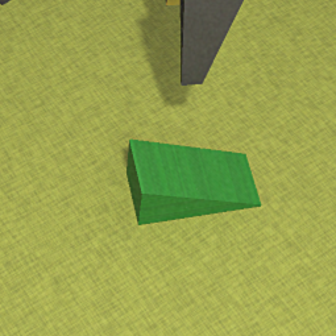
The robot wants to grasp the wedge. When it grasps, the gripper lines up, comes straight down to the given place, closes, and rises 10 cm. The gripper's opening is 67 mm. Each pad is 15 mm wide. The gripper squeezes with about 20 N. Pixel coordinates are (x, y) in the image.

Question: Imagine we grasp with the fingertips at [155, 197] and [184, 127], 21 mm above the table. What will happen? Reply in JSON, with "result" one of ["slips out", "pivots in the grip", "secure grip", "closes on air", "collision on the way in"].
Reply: {"result": "collision on the way in"}
